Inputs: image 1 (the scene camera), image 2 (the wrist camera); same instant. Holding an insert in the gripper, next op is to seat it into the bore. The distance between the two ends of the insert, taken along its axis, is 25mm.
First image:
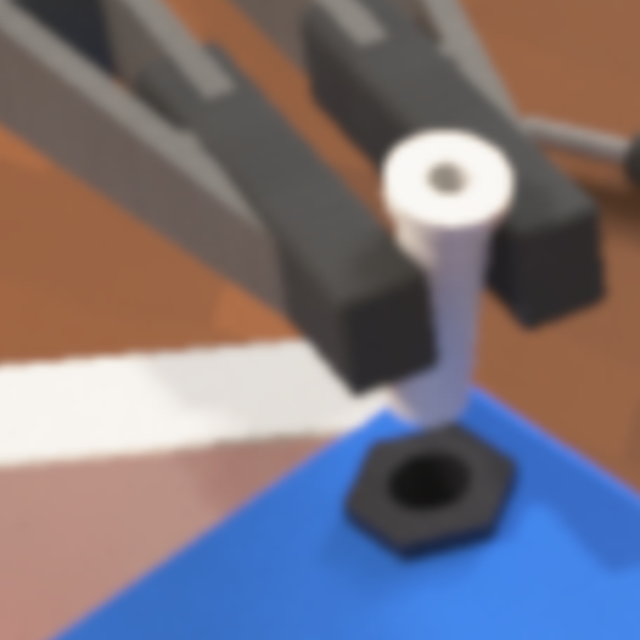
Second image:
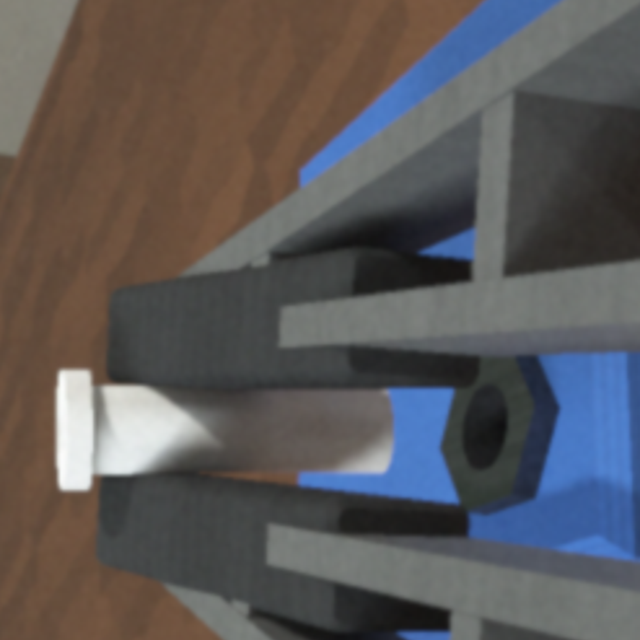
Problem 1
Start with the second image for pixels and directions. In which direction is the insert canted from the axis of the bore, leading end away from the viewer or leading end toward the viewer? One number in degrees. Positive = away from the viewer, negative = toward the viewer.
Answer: -11

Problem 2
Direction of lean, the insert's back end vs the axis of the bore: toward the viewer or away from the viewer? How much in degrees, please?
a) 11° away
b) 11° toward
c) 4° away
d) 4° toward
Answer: a

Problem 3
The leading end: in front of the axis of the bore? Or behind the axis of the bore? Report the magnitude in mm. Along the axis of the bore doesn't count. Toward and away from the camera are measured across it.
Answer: 0 mm

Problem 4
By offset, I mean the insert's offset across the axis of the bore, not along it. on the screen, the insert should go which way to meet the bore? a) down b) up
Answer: b
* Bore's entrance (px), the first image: (429, 481)
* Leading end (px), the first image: (427, 393)
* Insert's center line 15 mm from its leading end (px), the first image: (439, 268)
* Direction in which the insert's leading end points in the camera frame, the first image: [-0.17, 0.67, 0.72]
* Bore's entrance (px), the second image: (484, 427)
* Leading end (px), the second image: (382, 429)
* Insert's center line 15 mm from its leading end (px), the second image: (193, 429)
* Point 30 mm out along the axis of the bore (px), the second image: (131, 382)
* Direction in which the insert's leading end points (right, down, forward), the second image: [0.99, 0.00, 0.11]
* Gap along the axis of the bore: 9 mm
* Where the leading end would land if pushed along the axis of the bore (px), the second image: (484, 442)
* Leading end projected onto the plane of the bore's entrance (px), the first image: (441, 474)

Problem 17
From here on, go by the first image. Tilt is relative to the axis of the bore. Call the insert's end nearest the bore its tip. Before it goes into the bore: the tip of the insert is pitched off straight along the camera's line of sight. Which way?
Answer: Away from the lens

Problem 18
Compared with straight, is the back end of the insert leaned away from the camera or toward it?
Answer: Toward the camera
